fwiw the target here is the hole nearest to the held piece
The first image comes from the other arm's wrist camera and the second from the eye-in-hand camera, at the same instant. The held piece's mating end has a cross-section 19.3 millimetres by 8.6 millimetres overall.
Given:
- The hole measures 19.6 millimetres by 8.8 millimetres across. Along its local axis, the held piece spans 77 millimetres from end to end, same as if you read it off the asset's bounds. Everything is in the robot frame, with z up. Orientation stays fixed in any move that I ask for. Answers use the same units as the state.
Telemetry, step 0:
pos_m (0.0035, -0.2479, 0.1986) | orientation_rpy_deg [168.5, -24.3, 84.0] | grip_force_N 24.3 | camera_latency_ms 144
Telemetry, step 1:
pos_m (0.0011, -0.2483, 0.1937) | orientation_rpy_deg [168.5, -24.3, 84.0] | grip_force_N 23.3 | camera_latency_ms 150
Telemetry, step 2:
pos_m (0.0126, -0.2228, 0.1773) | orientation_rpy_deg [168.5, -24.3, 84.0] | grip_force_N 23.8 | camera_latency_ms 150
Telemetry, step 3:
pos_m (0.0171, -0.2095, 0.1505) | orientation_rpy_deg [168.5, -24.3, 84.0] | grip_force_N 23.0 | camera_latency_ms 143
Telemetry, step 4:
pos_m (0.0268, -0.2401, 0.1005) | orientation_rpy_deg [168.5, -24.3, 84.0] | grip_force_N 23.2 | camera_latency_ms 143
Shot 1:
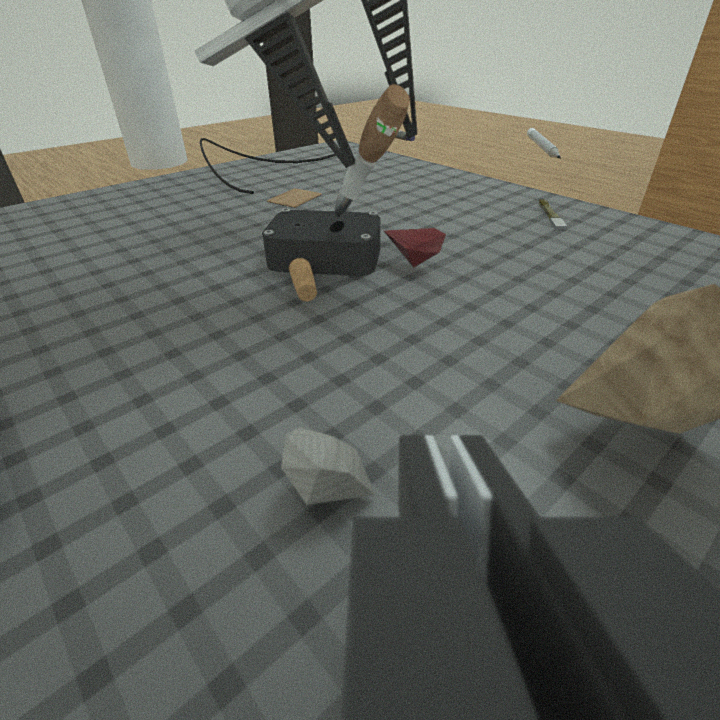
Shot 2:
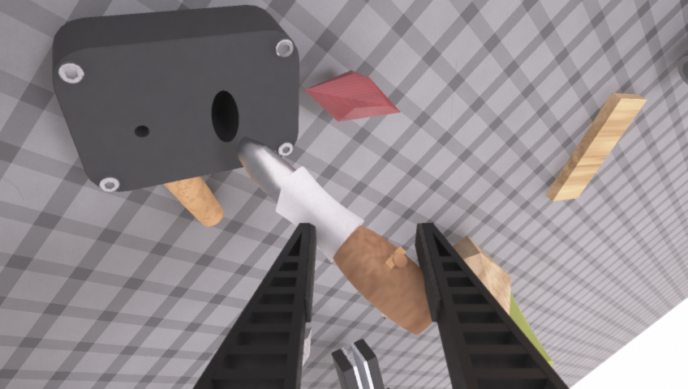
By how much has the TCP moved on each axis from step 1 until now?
(0.0257, 0.0082, -0.0932)

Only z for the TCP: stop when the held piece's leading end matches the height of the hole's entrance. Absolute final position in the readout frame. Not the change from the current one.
(0.0268, -0.2401, 0.0889)
